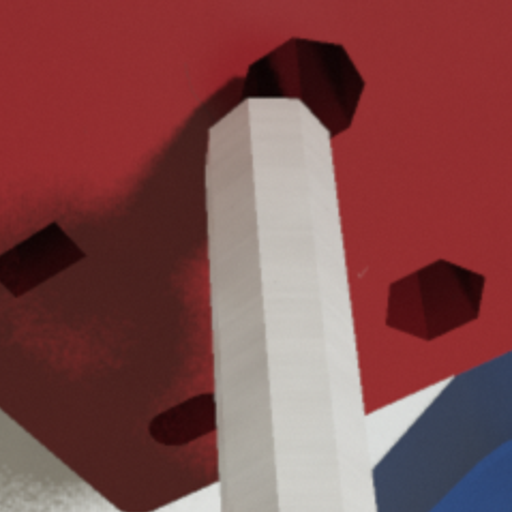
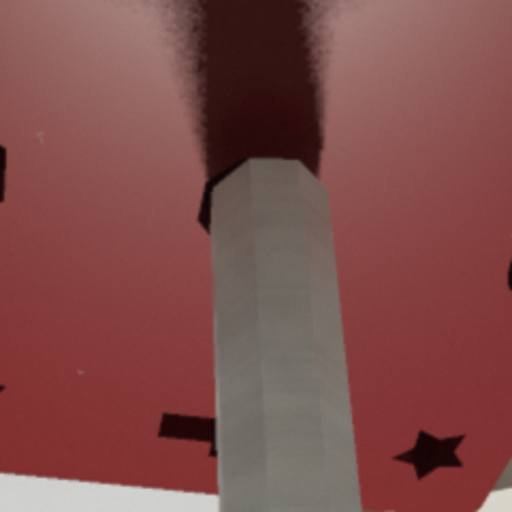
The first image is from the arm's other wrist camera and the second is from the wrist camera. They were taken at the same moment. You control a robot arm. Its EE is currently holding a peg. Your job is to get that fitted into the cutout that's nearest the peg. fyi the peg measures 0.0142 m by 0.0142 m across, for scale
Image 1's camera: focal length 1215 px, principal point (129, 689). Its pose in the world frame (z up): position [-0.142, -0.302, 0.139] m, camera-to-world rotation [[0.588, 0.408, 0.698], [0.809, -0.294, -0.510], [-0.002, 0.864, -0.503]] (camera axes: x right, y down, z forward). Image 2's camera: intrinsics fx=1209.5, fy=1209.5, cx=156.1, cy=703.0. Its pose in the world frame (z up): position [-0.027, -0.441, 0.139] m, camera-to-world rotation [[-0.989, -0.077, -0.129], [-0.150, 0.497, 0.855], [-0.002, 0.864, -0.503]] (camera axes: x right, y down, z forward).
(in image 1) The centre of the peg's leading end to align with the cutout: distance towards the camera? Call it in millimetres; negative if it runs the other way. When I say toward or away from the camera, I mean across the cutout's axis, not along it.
2

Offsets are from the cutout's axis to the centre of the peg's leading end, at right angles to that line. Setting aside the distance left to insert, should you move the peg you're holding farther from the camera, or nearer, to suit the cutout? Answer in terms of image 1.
Nearer

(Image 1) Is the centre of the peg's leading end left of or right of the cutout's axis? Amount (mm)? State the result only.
5 mm left

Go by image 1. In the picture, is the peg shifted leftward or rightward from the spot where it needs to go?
It's shifted leftward.
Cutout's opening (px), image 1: (300, 97)
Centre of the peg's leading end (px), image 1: (265, 152)
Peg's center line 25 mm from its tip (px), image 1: (278, 297)
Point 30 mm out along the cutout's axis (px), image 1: (319, 266)
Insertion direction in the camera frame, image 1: [0.00, -0.86, 0.50]
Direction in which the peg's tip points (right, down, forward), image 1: [0.00, -0.86, 0.50]
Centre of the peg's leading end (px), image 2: (268, 209)
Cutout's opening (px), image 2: (254, 208)
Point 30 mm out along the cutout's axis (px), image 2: (264, 373)
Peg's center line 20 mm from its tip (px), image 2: (275, 321)
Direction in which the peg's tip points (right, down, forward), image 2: [0.00, -0.86, 0.50]
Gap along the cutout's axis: 7 mm
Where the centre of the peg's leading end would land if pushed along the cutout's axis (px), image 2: (265, 175)
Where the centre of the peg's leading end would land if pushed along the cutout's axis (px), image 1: (263, 117)
